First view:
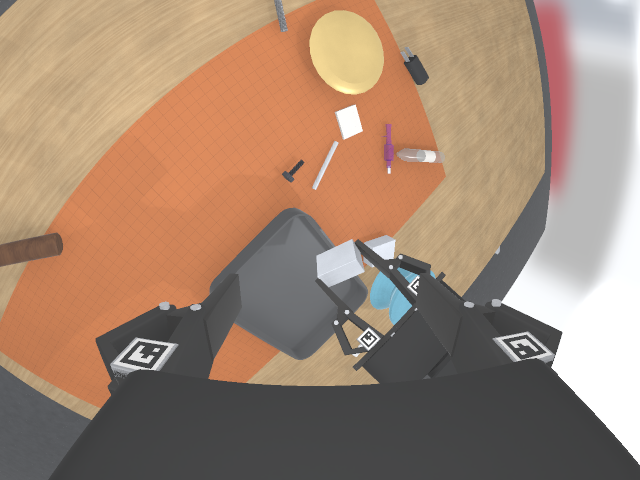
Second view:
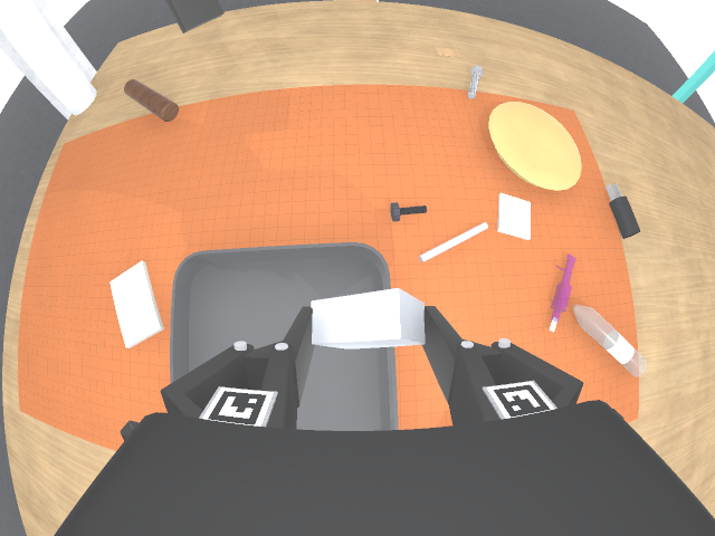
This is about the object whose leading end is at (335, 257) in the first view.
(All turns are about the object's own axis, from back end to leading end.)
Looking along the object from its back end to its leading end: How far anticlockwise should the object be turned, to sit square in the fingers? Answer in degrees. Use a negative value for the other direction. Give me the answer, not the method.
-31
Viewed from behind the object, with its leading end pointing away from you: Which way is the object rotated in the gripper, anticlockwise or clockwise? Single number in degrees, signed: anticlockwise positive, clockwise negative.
+31
